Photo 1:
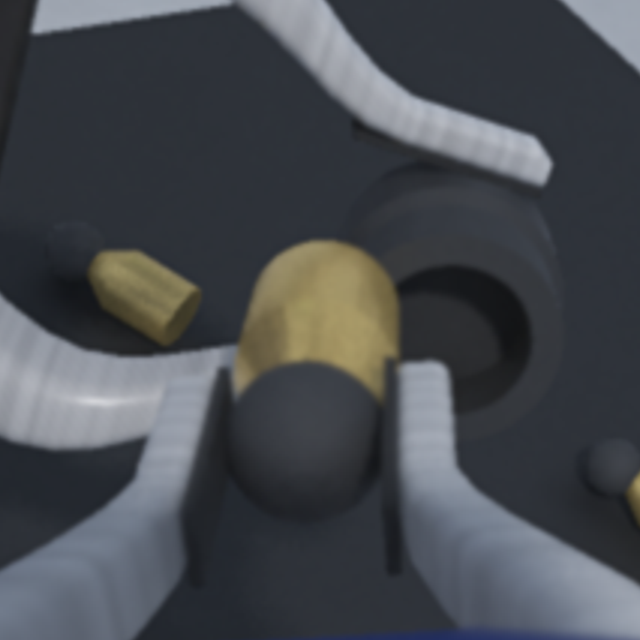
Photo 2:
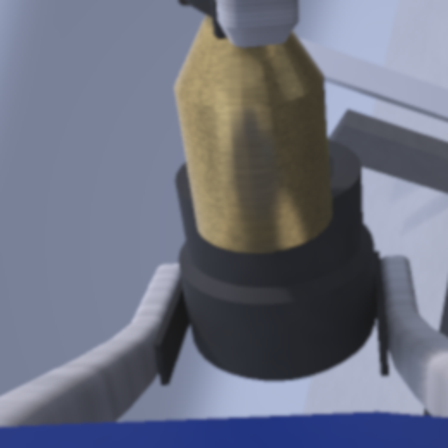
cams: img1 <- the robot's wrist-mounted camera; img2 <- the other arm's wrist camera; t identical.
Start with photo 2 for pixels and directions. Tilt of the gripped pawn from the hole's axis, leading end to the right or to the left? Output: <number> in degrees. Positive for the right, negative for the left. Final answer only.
0.0

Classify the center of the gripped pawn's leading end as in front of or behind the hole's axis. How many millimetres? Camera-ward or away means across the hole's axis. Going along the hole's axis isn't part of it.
14.4 mm in front

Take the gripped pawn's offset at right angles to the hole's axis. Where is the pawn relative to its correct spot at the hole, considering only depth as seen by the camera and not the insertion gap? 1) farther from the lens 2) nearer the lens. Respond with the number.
2

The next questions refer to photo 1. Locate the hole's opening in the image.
(450, 342)

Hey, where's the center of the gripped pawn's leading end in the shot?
(325, 309)

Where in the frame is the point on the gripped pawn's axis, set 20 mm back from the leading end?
(314, 388)

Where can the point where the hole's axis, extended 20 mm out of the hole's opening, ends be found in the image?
(458, 424)

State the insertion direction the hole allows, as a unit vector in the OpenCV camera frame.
[-0.03, -0.41, 0.91]

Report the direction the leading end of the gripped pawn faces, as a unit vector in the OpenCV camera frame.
[-0.03, -0.41, 0.91]

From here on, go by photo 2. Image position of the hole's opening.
(269, 169)

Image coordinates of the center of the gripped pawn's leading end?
(265, 220)

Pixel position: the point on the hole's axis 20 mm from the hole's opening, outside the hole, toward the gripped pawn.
(253, 22)

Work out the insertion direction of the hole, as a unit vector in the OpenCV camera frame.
[0.03, 0.86, 0.52]

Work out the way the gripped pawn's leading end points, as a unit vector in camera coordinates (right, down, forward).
[0.03, 0.86, 0.52]

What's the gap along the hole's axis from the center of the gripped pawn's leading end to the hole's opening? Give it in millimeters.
0.2 mm

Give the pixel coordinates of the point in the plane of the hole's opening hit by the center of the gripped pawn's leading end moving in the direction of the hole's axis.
(265, 221)

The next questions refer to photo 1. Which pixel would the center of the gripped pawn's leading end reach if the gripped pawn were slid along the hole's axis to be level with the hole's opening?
(325, 308)

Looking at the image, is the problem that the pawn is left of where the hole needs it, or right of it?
It's left of it.

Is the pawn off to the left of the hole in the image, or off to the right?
It's off to the left.
